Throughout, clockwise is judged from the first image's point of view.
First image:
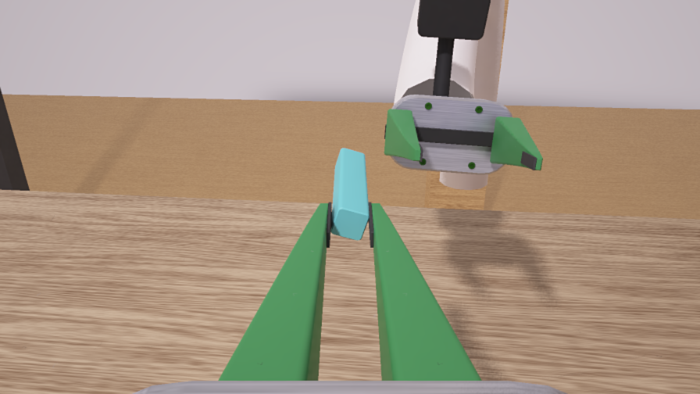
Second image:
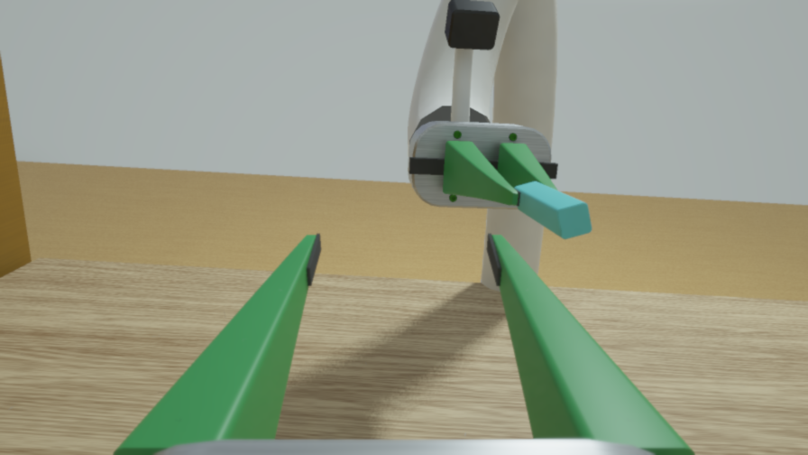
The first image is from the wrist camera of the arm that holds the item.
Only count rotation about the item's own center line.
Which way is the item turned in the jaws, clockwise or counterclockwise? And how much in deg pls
Clockwise, 17°
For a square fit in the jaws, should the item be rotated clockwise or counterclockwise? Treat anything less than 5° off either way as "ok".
Counterclockwise
